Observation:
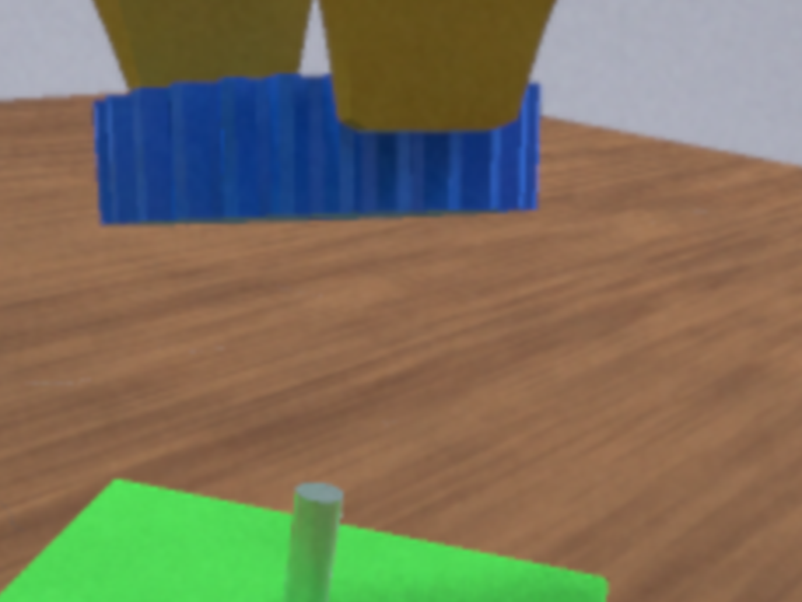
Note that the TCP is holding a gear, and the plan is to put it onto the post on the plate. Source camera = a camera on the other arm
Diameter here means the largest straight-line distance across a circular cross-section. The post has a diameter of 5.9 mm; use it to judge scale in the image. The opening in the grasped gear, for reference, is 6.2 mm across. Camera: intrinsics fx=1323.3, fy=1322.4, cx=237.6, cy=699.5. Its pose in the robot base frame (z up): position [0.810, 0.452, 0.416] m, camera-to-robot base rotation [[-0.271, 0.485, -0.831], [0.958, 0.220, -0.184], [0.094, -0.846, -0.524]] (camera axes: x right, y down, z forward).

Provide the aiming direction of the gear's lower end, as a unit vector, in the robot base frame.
[0.18, 0.18, -0.97]
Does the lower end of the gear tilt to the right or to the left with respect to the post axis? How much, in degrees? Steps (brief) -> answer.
Lower end at (316, 218)
10 mm back along its center line: (314, 120)
If it were straight, that would be at (327, 121)
The difference has a component of 13.1 px to the left
At about 9.22 px/mm, that's 13.1 / 9.22 = 1.4 mm
Its tail end leans asin(1.4 / 10) = 8° that way, so its lower end points to the right
So: 8 degrees right
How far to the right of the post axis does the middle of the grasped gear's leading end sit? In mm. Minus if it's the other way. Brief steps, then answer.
Lower end at (316, 218), post at (319, 492)
Gap along the axis ≈ 30.6 mm
Pushed straight on, it lands at (285, 474)
Its miss has a component of 36.7 px to the left
Scale that way ≈ 8.18 px/mm
Offset = 36.7 / 8.18 = 4.5 mm
So: -4.5
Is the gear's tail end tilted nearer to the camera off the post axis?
no
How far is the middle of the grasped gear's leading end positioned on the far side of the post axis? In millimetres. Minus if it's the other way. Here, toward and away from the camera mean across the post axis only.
4.3
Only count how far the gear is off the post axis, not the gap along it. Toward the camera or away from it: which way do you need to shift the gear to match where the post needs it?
Toward
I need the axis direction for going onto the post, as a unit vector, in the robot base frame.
[0.00, 0.00, -1.00]
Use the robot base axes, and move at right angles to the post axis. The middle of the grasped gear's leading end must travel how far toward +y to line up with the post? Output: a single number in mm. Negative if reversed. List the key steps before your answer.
Move to the right ≈ 4.5 mm, along [-0.18, 0.98, 0.00]
Move further from the camera ≈ -4.3 mm, along [-0.98, -0.18, 0.00]
y: 4.5 × 0.98 + -4.3 × -0.18 = 5.2 mm
So: 5.2
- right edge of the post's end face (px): (343, 495)
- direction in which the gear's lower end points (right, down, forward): [0.03, 0.94, 0.33]
